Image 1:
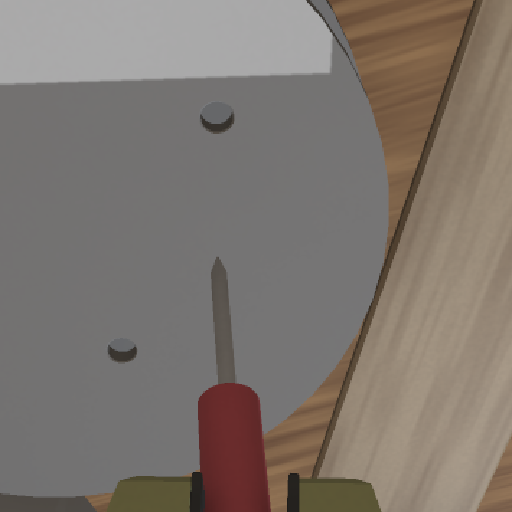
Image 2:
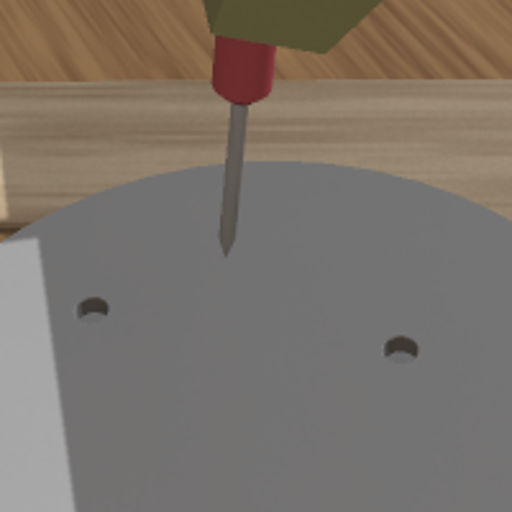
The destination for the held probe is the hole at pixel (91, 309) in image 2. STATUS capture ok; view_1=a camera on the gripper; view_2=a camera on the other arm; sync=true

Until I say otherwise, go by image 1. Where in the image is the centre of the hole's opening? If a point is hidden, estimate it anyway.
(216,117)

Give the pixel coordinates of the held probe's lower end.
(217,257)

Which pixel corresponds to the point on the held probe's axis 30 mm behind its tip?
(231,448)

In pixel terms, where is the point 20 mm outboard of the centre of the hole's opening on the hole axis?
(222,199)

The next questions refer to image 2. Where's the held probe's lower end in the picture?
(225,256)

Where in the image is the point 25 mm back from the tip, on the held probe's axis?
(242,76)

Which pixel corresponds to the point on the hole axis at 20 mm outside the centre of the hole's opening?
(72,175)

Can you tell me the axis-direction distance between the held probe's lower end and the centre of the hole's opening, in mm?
5.1 mm

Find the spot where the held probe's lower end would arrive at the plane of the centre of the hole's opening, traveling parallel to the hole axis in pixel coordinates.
(228,290)

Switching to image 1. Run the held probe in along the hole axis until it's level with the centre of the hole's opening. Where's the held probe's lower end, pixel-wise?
(216,236)

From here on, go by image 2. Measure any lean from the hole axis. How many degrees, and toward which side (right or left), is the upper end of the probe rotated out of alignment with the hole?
8° to the right

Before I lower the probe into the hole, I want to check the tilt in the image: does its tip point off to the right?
No

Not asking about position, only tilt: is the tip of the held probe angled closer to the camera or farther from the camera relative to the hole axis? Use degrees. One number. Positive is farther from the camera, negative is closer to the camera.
-1

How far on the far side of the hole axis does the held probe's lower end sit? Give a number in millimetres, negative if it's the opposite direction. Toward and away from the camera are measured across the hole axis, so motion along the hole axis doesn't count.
0.3

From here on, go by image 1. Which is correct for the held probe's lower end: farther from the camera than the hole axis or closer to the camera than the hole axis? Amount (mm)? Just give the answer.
farther, 15.7 mm

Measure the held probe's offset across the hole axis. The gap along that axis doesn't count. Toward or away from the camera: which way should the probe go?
Toward the camera
